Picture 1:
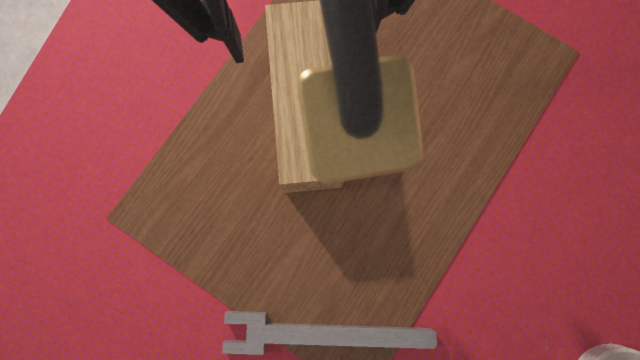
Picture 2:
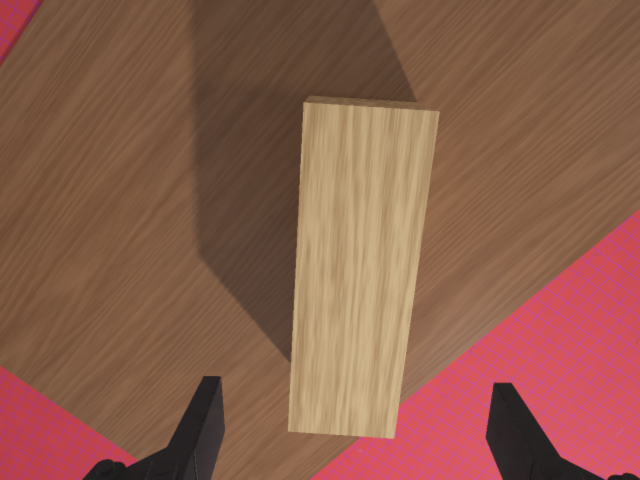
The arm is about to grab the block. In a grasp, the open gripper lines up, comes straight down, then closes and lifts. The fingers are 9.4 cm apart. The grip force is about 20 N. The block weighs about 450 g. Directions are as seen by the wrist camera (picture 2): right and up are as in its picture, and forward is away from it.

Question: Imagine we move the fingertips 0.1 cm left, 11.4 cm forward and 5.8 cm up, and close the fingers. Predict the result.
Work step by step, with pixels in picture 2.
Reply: Open fingertips: (260, 241) and (420, 244)
Their height above the table: 2.8 cm
Way in: clear.
The fingers overlap it by 3.5 cm from their tips.
Width at the pads: 6.3 cm
Once gripped, the pads press on it head-on.
Weight: about 450 g
Center of mass: (352, 268), 1.5 cm horizontally from the middle of where it's gripped
The pads can hold that.
Answer: It's held firmly, and lifts cleanly.
